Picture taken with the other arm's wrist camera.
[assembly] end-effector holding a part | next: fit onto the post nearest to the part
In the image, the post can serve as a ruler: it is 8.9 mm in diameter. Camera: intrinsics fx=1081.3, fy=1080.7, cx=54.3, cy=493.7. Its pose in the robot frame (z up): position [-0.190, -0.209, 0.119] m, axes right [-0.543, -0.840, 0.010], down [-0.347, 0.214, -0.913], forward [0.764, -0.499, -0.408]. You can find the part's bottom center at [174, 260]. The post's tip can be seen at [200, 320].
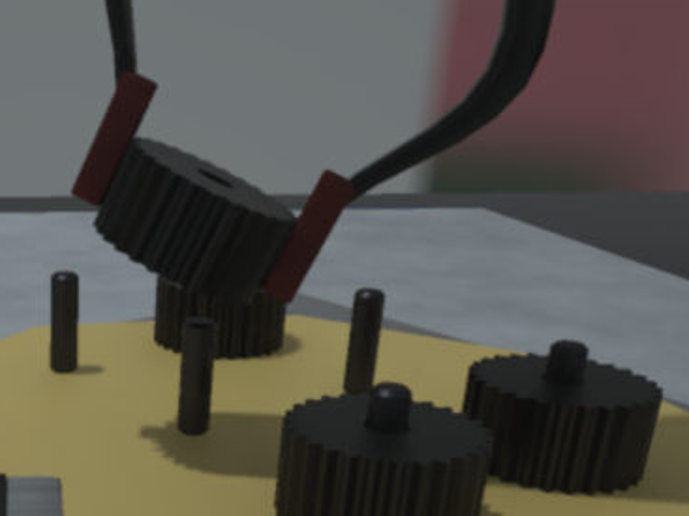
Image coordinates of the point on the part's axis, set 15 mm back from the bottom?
[201, 206]

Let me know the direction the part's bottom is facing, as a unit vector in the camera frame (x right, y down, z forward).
[-0.40, 0.80, 0.44]

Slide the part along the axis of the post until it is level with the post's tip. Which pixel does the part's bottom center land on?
[170, 326]

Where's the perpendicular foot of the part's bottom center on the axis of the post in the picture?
[204, 255]

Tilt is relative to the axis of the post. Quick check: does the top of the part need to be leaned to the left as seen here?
Yes.

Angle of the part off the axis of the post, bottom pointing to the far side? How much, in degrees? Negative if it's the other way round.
1

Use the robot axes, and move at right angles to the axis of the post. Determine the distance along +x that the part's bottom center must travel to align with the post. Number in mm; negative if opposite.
1.0

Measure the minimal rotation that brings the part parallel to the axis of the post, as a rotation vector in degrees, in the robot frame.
[-17, 16, 0]

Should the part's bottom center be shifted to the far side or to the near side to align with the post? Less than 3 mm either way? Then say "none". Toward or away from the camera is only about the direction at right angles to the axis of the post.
Far side

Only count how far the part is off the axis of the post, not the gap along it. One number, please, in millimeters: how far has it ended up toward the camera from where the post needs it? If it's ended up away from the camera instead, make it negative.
+7.7 mm

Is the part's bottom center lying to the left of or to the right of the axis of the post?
Left

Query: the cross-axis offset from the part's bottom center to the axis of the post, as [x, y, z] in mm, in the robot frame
[1.0, -10.8, 0.0]
